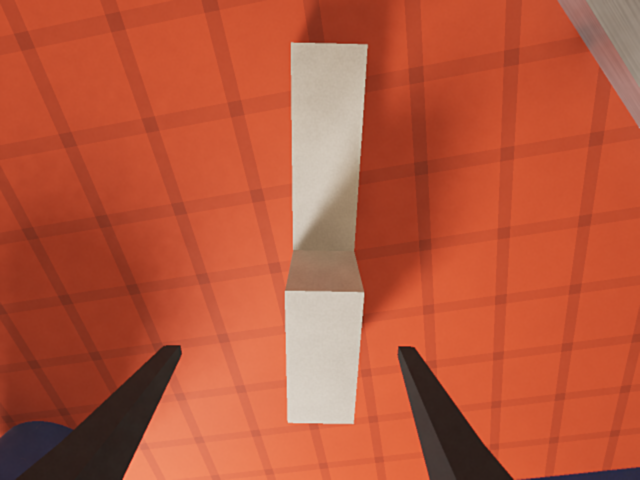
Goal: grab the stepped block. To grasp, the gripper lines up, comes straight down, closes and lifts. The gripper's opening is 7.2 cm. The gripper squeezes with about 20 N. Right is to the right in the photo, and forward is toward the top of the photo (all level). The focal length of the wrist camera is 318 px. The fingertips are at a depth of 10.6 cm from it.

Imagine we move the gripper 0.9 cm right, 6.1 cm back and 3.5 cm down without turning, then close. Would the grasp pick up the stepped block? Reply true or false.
false

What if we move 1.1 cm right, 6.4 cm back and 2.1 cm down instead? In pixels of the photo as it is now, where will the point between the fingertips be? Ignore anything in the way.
(322, 429)

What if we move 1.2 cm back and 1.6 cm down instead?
(294, 347)
